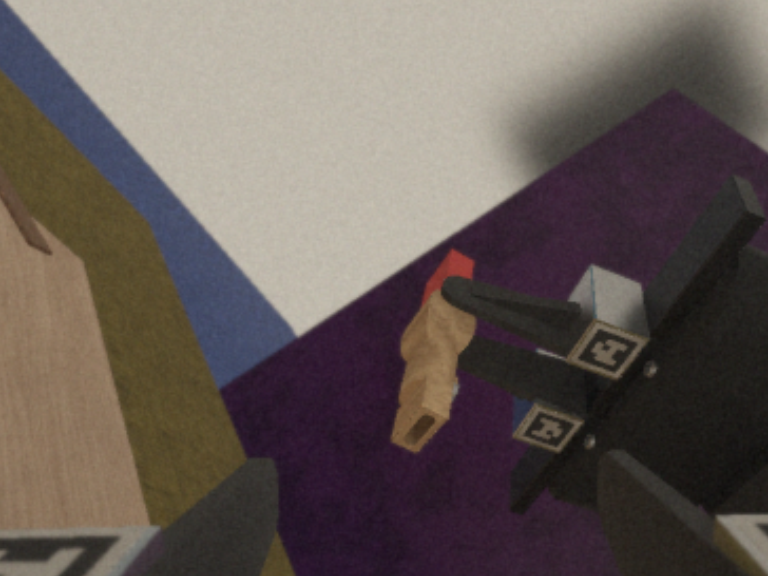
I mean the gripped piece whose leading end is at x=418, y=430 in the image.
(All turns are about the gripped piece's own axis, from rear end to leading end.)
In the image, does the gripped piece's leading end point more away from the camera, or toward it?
toward
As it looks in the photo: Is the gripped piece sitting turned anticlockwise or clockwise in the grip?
clockwise
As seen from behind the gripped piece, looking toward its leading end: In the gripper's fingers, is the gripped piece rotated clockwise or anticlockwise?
anticlockwise
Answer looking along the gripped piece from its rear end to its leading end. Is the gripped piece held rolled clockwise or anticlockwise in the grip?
anticlockwise
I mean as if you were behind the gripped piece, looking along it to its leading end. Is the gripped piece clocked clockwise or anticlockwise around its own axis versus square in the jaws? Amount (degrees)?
10° anticlockwise
